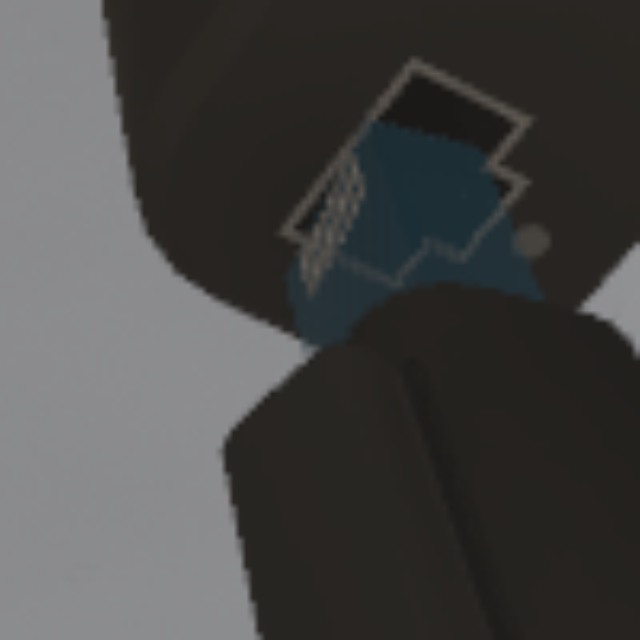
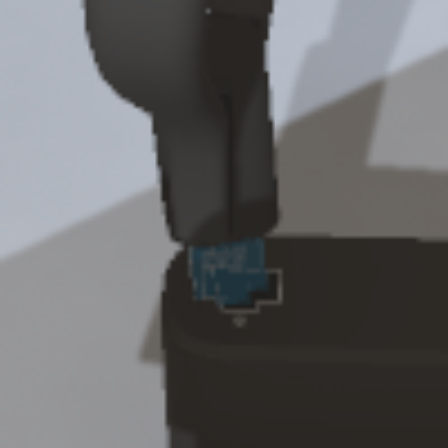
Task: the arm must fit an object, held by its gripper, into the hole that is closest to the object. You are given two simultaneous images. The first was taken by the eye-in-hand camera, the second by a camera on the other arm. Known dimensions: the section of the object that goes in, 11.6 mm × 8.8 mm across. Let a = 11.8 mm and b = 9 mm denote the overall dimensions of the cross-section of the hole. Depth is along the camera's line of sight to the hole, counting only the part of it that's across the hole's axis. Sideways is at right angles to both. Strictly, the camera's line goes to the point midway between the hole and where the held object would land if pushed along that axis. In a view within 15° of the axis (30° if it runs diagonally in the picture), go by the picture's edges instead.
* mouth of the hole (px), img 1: (404, 176)
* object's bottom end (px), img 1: (379, 211)
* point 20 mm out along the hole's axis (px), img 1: (513, 446)
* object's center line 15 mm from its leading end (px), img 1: (448, 424)
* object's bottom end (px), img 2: (228, 281)
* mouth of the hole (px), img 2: (242, 284)
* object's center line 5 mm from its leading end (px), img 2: (226, 259)
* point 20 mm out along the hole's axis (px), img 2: (241, 192)
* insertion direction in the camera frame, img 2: [0.00, 0.78, 0.62]
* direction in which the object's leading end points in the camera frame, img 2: [0.06, 0.76, 0.64]
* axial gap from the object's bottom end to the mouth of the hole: 0.6 mm
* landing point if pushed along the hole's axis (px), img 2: (228, 283)
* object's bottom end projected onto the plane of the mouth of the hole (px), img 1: (377, 205)

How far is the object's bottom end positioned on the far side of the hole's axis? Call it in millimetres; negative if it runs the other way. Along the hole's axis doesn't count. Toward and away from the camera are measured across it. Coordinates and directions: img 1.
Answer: 1.2

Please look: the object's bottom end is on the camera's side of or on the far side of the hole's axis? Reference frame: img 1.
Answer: far side

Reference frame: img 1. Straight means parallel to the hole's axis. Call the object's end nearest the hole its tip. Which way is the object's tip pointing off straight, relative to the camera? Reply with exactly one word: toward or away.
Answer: toward

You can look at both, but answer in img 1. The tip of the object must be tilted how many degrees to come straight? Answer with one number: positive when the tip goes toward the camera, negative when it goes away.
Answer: -3.4°

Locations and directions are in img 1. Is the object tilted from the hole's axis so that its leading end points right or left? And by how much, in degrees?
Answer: right, 1.9°

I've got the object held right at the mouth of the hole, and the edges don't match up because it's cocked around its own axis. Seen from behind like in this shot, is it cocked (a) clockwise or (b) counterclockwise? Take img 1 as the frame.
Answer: b

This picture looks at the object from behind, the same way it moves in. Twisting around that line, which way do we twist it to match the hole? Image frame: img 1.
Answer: Clockwise.
